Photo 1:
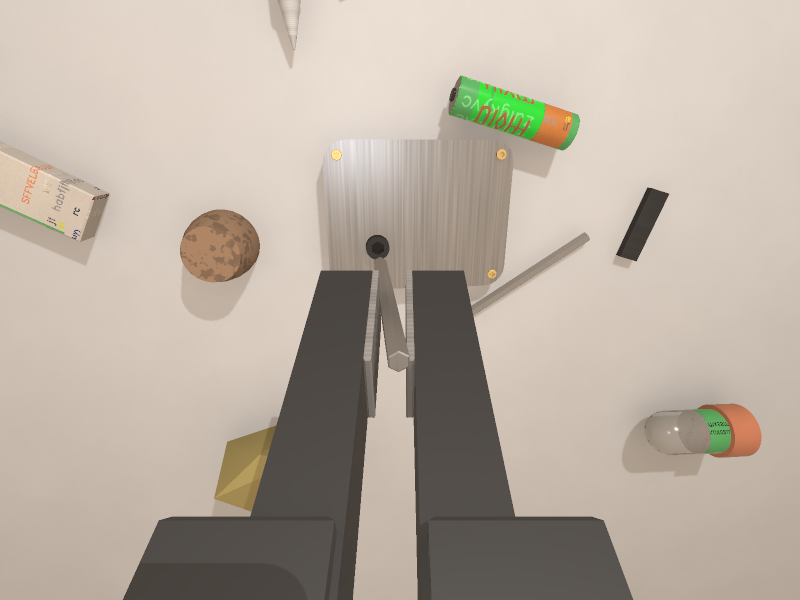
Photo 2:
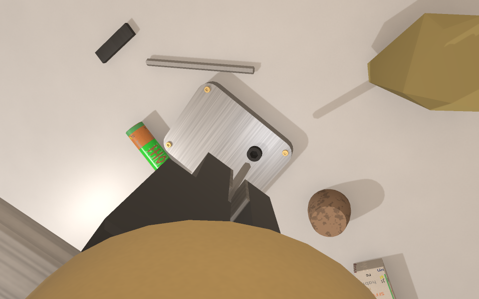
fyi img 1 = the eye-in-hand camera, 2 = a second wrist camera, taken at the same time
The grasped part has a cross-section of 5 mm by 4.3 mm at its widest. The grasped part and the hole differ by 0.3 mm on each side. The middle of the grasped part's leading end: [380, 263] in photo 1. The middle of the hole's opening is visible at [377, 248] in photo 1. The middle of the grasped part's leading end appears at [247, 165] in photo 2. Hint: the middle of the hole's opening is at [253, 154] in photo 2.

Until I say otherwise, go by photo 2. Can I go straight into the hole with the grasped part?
Yes. It's lined up and straight, so guide it straight in.
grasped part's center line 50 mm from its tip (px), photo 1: [390, 315]
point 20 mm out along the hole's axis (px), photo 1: [380, 261]
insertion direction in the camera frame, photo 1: [-0.10, -0.36, 0.93]
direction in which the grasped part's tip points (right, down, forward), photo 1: [-0.10, -0.36, 0.93]
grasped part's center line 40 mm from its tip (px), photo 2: [229, 193]
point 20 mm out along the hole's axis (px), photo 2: [247, 165]
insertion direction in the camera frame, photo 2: [0.25, -0.31, 0.92]
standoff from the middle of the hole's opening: 21.6 mm
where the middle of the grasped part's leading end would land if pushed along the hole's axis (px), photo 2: [254, 154]
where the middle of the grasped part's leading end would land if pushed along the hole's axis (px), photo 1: [377, 249]
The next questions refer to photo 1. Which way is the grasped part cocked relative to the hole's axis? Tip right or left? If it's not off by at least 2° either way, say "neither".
neither
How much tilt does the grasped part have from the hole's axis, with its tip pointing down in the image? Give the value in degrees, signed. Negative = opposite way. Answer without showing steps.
0
